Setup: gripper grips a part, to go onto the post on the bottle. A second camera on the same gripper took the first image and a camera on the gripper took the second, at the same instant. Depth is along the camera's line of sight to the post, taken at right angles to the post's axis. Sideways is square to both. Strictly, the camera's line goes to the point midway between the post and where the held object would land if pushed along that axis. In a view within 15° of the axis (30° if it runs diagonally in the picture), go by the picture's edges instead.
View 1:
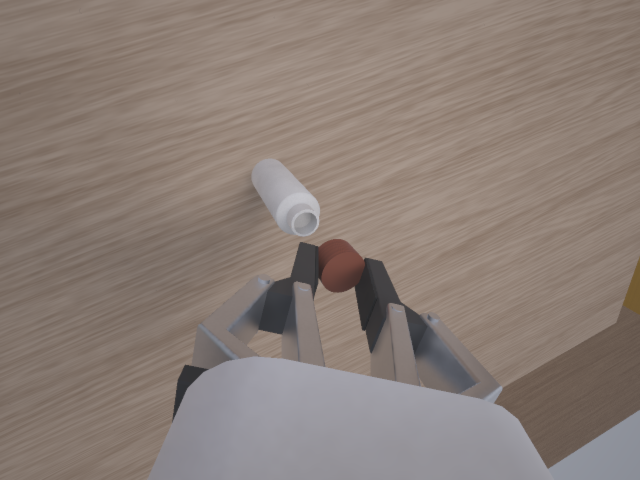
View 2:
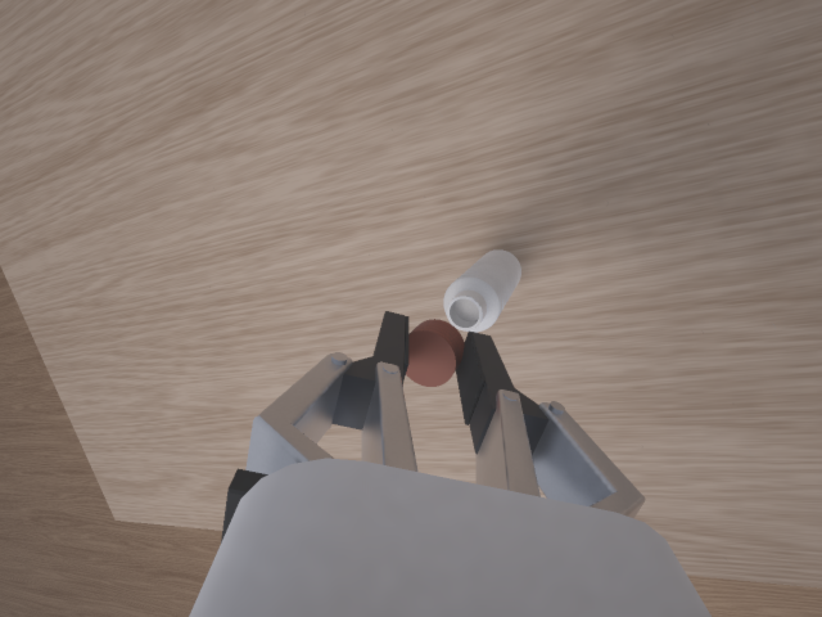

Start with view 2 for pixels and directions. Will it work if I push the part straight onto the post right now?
Yes. It's lined up and straight, so push it straight on.
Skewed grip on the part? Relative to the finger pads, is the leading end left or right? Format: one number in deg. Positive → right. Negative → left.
21.8
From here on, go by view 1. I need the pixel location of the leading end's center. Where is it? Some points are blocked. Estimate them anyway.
[332, 258]
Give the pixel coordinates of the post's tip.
[305, 223]
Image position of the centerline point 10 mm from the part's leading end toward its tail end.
[340, 268]
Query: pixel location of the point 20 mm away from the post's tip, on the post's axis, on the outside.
[316, 238]
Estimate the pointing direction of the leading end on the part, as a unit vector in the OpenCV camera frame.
[-0.36, -0.46, 0.81]
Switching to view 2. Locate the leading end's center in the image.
[437, 345]
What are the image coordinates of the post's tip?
[464, 313]
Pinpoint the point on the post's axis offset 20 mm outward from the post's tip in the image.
[453, 326]
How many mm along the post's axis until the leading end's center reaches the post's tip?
44 mm
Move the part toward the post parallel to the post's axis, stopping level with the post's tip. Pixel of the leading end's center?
[464, 313]
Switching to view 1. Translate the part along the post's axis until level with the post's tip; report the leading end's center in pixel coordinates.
[305, 223]
